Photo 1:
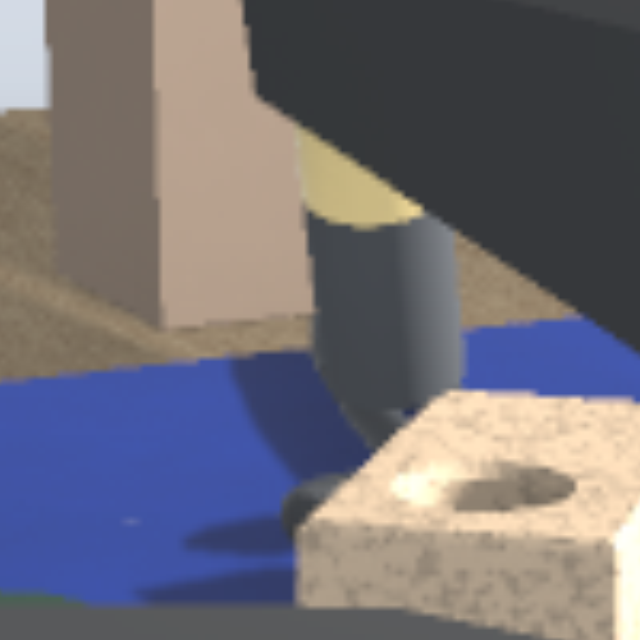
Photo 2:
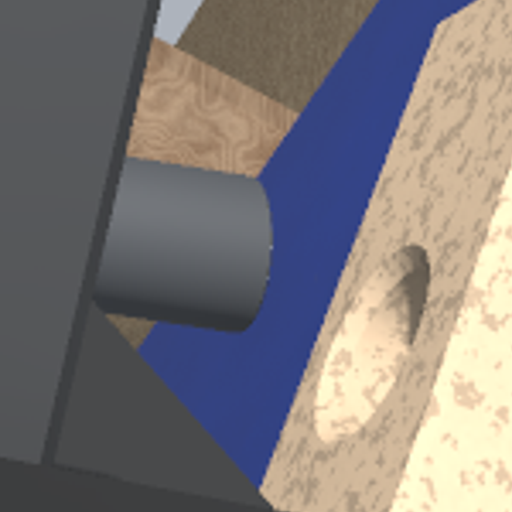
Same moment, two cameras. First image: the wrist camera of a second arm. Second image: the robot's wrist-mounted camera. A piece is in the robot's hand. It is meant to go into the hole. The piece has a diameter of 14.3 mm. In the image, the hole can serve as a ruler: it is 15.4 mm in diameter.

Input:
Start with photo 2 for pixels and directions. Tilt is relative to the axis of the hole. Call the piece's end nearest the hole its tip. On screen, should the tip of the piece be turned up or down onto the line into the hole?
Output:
down
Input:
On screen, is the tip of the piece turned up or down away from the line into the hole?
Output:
up
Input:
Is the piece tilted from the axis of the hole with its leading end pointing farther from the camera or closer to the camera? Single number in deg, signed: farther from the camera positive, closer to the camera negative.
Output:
7
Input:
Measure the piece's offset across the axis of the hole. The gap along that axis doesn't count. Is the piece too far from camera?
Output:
Yes
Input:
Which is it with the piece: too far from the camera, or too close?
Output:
Too far from the camera, 11.5 mm.
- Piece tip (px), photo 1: (394, 373)
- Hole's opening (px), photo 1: (484, 485)
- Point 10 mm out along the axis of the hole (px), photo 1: (485, 387)
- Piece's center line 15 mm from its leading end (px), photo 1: (381, 245)
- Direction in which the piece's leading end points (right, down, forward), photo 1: [0.06, 0.78, 0.63]
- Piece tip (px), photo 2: (246, 254)
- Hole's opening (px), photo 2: (370, 342)
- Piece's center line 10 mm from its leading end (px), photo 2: (141, 238)
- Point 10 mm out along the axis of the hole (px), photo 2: (264, 283)
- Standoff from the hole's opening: 9.7 mm
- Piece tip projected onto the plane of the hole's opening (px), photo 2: (341, 306)
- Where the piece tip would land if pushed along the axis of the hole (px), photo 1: (394, 465)
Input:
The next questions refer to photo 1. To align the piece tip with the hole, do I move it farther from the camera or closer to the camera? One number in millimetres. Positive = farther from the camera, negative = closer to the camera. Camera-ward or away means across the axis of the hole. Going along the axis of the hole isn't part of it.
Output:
-7.3
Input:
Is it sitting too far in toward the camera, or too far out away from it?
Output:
Too far out away from it
